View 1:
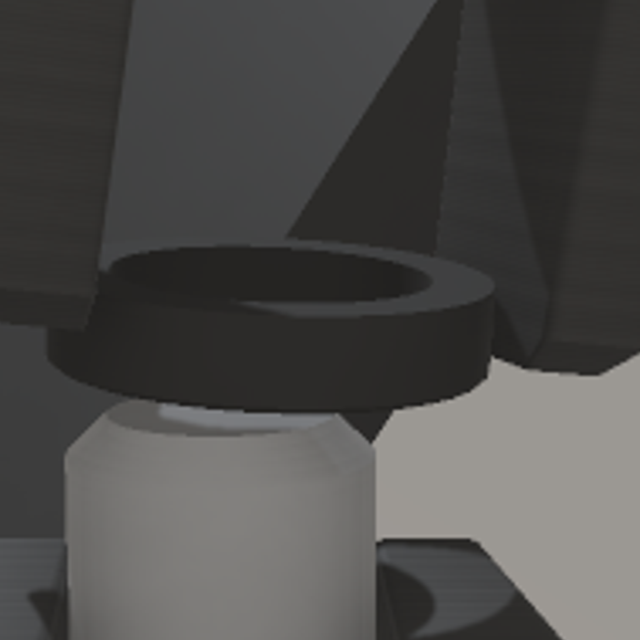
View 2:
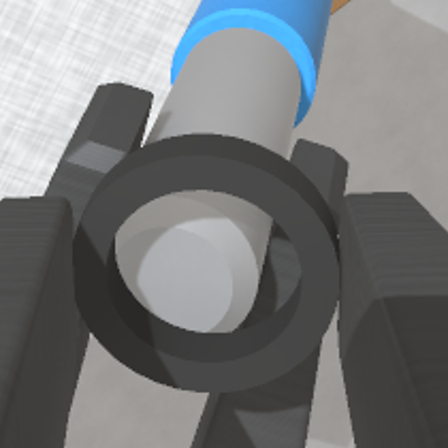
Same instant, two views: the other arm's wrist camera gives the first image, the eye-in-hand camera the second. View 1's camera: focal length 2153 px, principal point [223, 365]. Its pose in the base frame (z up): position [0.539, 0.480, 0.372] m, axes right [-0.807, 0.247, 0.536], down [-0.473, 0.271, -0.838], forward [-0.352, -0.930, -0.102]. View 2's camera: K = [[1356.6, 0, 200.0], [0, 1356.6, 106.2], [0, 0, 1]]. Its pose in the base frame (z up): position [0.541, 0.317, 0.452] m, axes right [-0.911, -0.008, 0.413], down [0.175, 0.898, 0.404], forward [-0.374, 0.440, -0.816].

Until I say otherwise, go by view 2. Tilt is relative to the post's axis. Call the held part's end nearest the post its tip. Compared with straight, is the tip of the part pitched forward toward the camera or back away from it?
The tip is pitched forward toward the camera.
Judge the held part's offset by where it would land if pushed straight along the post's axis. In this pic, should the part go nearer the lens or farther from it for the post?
Farther
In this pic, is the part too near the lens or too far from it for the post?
Too near
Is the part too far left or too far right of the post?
right
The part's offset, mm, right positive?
2 mm
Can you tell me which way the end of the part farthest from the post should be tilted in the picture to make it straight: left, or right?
Left
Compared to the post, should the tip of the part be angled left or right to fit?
Right.
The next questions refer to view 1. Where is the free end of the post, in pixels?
[220, 412]
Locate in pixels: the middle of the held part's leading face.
[266, 362]
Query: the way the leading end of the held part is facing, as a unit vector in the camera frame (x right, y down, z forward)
[-0.04, 0.98, 0.21]
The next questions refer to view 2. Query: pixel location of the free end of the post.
[170, 284]
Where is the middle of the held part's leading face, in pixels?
[208, 251]
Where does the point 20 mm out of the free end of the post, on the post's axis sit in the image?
[126, 409]
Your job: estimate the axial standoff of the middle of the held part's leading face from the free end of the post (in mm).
1 mm
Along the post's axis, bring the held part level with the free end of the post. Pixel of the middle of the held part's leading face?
[211, 243]
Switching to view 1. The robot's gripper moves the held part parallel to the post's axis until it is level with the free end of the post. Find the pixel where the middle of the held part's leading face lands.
[267, 391]
